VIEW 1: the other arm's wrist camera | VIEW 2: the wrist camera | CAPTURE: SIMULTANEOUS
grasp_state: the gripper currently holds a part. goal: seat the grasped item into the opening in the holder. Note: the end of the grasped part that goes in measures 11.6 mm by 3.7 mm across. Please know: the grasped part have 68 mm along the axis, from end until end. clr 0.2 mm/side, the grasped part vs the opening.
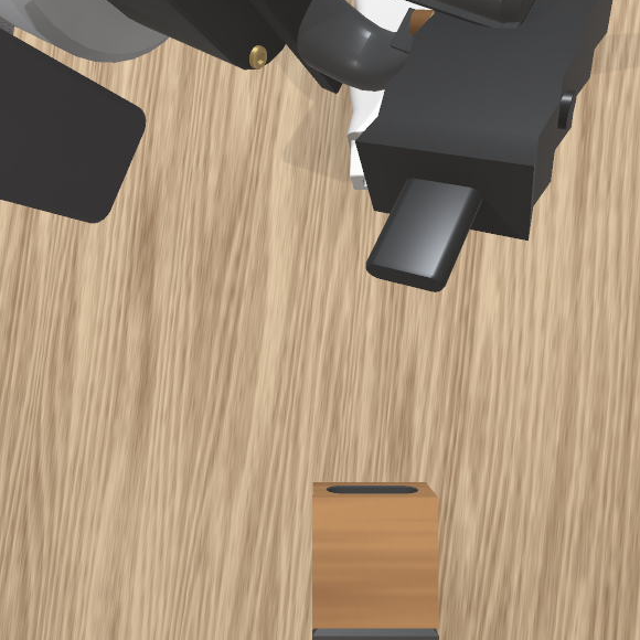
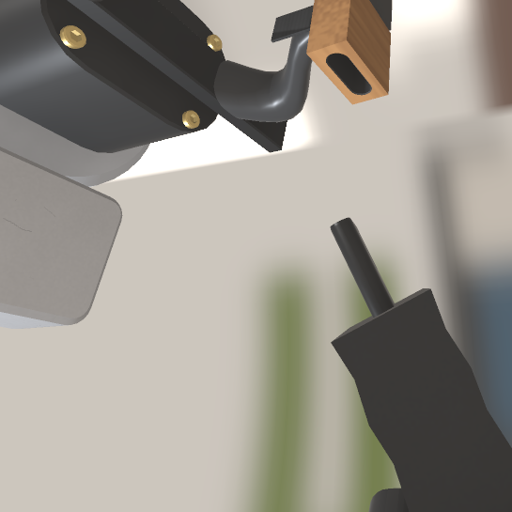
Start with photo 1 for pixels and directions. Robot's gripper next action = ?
Tilt the part's tail end 22.5° left and 23.6° toward the camera, pivoting on its leading end. Roll it 21.4° counterclockwise, as seen from its tail end. Shift the part 4 mm left and 1 mm away from the camera. Then slide it straight in.

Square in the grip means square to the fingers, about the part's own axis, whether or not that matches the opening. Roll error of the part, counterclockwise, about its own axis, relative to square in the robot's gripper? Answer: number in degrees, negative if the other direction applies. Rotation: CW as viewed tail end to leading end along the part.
-4.2

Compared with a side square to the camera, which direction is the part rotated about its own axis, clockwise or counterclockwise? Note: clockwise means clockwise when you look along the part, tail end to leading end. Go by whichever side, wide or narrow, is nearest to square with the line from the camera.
Clockwise

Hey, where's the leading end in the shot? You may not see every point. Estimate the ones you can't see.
(402, 278)

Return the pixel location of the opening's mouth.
(372, 489)

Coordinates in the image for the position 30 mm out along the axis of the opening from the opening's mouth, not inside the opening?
(371, 270)

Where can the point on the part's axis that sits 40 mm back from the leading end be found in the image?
(495, 76)

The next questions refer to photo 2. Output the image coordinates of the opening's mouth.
(349, 75)

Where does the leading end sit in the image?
(342, 225)

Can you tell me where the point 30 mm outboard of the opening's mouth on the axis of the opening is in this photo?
(336, 221)

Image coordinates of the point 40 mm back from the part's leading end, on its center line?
(456, 457)

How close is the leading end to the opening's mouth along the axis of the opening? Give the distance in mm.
29 mm

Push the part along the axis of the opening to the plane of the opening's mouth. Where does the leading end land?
(354, 90)

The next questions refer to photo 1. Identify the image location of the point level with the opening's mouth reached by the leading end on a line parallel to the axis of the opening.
(404, 492)
